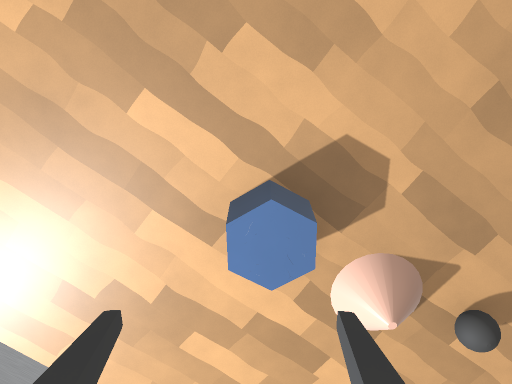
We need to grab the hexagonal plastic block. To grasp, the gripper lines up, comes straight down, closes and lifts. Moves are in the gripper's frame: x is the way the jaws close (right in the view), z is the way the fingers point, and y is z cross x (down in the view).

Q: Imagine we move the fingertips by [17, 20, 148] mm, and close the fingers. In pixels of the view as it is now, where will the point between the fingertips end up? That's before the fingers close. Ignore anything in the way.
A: [269, 200]

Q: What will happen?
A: A finger catches its edge, and pushes it aside.

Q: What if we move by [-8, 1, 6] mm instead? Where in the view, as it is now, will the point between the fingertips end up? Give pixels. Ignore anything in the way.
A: [206, 307]

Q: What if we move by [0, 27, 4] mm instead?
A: [231, 375]

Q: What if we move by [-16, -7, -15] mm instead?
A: [162, 335]
